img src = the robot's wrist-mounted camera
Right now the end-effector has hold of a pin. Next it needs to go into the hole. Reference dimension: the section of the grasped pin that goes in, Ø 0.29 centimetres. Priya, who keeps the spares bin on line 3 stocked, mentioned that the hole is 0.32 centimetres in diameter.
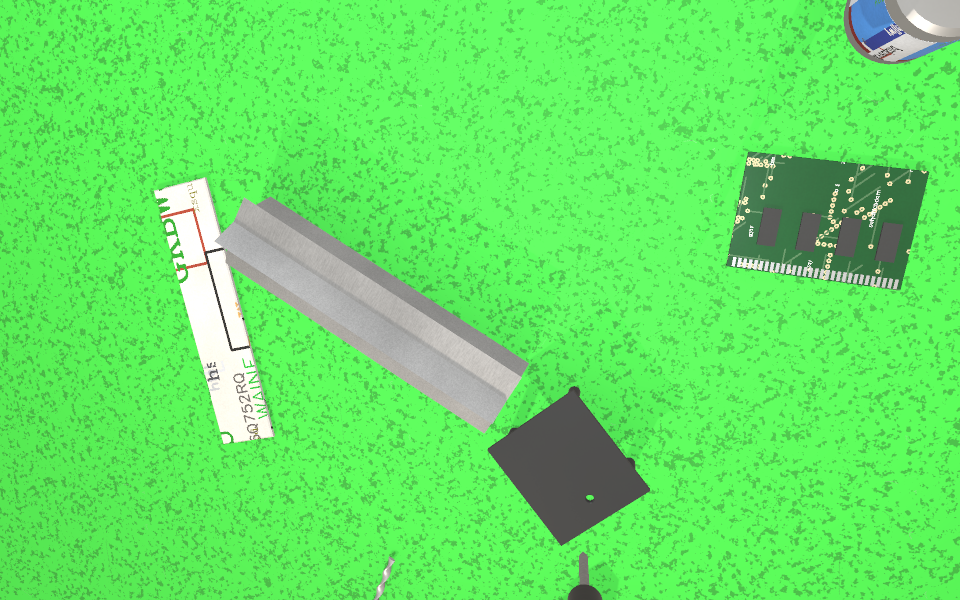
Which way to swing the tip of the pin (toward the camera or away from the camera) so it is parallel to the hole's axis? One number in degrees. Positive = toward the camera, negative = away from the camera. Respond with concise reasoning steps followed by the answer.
If it were straight, the pin would be seen about 30° from end-on
It's seen about 21° from end-on
Its tail end leans 30 - 21 = 9° toward the camera, so its tip points away from the camera
Answer: 9
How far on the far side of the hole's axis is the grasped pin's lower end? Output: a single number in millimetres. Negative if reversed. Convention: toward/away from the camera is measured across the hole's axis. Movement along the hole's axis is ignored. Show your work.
Tip at (583, 552), hole at (589, 499)
Gap along the axis ≈ 45.4 mm
Pushed straight in, it lands at (589, 491)
Its miss has a component of 7.0 px toward the camera
Scale that way ≈ 2.37 px/mm
Offset = 7.0 / 2.37 = 3.0 mm
Answer: -3.0
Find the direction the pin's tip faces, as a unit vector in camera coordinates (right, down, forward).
[0.14, -0.01, 0.99]
